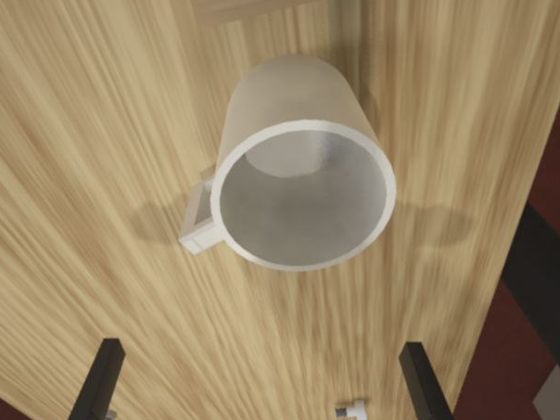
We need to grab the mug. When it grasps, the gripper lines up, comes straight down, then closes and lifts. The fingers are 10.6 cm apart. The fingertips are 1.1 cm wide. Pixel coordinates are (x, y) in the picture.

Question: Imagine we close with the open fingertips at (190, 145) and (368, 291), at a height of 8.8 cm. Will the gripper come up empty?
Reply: Yes.
